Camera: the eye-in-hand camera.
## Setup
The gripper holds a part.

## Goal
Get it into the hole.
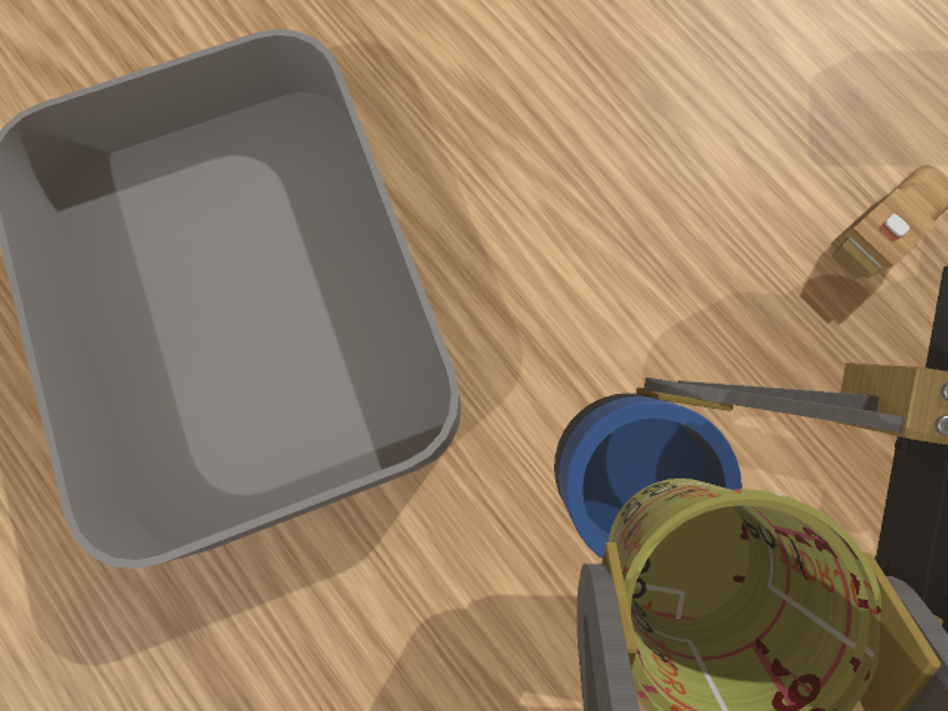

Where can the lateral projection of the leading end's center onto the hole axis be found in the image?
[675, 507]
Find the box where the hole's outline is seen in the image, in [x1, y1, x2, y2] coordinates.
[582, 418, 725, 559]
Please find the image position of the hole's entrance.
[654, 489]
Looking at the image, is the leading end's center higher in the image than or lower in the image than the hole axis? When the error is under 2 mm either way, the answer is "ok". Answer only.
lower
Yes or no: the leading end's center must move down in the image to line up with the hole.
no
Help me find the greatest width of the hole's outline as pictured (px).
143
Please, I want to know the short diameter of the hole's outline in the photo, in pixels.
140
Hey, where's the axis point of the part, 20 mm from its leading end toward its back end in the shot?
[718, 590]
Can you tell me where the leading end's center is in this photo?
[680, 550]
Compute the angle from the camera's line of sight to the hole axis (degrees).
20
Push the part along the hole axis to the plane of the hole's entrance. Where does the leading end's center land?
[658, 527]
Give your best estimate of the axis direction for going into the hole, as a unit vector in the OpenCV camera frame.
[0.02, -0.02, 1.00]
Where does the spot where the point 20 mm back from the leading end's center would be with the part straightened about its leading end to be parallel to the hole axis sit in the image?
[718, 590]
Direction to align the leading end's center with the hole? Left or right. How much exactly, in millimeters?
1 mm left
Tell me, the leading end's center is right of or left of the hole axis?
right
